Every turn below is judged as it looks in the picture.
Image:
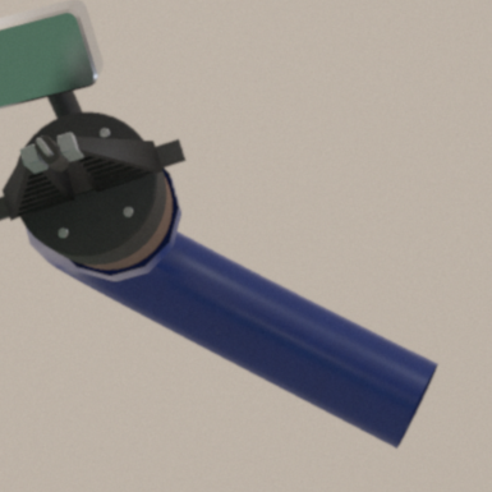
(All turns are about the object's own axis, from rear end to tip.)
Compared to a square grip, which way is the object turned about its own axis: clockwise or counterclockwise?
Counterclockwise

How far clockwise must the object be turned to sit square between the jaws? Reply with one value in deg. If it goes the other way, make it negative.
+18
